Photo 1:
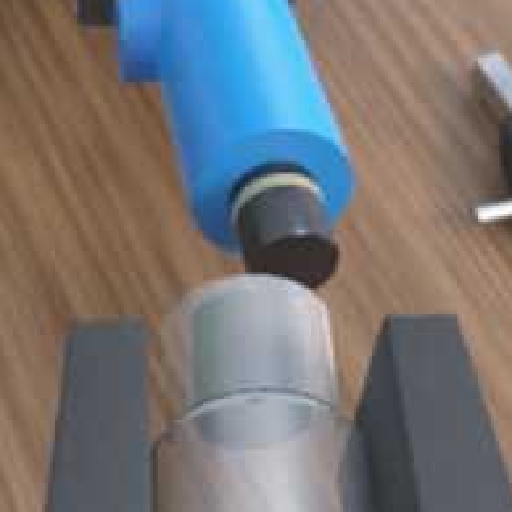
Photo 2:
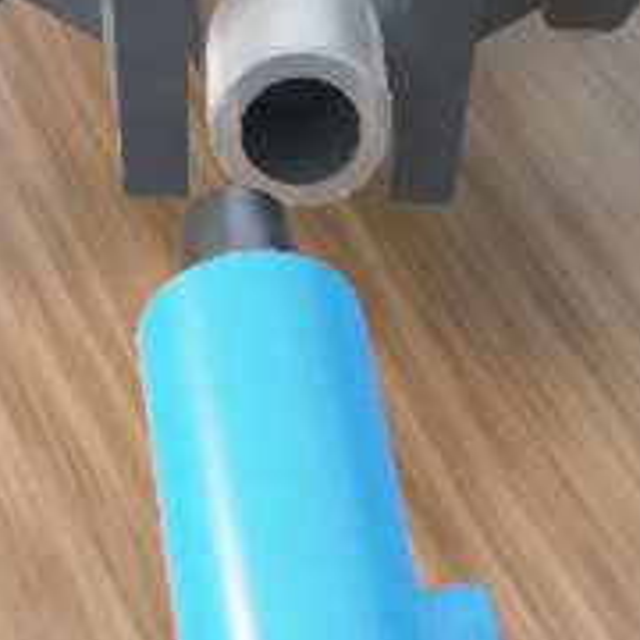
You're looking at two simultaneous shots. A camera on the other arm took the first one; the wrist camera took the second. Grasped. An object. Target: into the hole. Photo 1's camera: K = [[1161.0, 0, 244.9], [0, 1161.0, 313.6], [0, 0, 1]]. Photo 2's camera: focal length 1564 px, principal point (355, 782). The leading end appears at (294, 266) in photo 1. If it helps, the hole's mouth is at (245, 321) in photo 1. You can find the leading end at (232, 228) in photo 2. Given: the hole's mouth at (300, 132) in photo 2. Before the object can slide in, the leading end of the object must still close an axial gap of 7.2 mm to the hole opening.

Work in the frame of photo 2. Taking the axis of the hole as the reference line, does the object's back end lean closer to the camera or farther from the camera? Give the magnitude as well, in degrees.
9° farther
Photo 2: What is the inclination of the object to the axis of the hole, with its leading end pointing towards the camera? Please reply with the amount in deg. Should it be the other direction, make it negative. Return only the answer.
9
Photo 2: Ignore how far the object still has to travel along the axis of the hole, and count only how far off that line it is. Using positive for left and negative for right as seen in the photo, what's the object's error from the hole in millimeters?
+5.0 mm
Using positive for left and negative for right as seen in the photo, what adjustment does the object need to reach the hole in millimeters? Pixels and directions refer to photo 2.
-5.0 mm
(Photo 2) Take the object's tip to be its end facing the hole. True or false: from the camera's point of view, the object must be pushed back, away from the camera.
False
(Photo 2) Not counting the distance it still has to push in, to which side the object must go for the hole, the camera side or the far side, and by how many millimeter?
To the camera side, 2.2 mm.
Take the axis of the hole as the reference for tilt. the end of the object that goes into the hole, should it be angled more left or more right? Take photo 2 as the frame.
right
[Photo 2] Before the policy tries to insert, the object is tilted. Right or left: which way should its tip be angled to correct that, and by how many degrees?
Right, 6 degrees
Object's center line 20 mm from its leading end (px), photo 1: (249, 121)
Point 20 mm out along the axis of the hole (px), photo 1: (229, 135)
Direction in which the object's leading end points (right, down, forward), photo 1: [0.19, 0.72, -0.66]
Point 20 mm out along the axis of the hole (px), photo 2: (314, 329)
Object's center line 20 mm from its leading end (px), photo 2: (273, 468)
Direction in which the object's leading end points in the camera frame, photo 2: [-0.16, -0.90, 0.40]
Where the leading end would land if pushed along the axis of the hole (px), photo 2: (230, 162)
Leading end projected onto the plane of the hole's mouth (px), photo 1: (303, 337)
